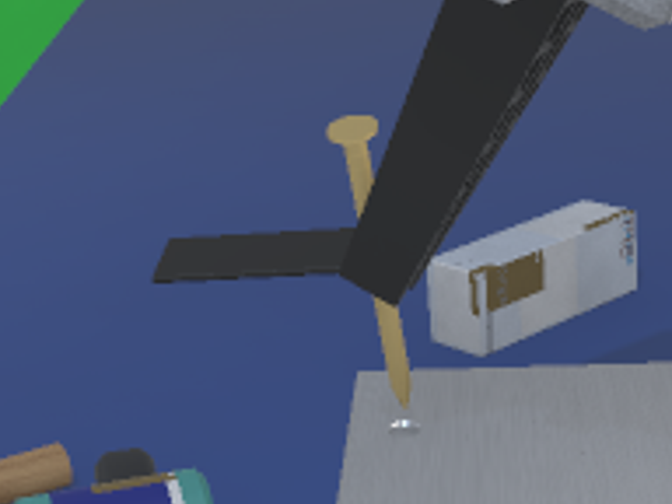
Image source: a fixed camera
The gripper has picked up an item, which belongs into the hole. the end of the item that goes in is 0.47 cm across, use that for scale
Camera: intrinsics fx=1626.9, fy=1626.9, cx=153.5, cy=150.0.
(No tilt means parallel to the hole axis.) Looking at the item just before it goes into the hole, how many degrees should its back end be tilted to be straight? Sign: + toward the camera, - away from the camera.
-14°
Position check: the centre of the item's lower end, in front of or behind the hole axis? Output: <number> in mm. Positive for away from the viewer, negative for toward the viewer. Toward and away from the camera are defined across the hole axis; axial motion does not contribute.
+2.3
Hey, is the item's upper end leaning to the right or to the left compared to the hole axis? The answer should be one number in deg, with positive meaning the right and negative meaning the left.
-5
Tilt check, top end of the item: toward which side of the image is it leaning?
Left
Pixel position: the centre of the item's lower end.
(405, 409)
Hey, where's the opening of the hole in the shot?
(403, 428)
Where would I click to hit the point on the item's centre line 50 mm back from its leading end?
(370, 221)
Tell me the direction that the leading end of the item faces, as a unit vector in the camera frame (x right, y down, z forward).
[0.22, 0.86, 0.46]
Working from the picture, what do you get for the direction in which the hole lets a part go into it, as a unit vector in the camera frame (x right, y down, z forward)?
[0.11, 0.96, 0.25]
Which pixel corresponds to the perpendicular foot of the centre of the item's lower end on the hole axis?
(402, 413)
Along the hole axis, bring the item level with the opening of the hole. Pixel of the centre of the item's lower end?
(407, 424)
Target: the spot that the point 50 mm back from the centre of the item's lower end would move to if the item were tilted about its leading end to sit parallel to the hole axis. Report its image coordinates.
(389, 195)
